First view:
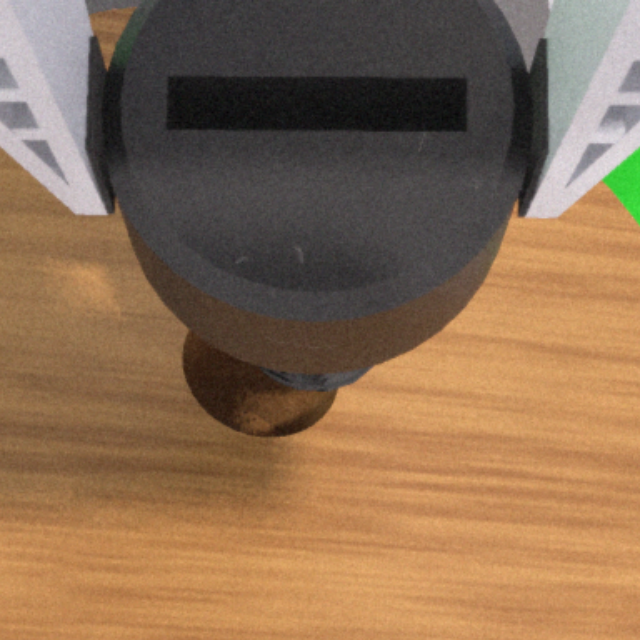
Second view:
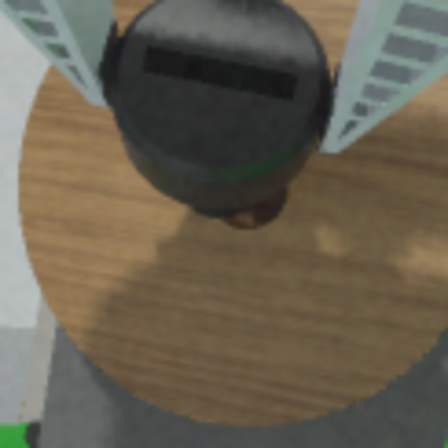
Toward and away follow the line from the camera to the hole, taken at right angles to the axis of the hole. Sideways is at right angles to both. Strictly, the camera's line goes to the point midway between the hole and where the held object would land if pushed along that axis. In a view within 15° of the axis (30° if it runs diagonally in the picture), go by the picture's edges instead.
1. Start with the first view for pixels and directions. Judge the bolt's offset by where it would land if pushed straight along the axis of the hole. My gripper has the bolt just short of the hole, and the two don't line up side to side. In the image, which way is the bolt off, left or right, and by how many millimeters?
Right, 3.7 mm
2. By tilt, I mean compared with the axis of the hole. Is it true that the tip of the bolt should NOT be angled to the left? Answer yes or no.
no
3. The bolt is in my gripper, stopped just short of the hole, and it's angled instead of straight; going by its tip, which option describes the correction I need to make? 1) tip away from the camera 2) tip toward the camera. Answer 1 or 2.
2
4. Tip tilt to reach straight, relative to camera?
18.5° toward the camera.
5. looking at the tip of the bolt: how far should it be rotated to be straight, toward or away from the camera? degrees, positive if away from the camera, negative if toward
-18.5°
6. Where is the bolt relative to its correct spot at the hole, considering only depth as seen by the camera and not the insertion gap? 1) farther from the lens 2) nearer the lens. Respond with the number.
1
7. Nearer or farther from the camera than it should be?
farther
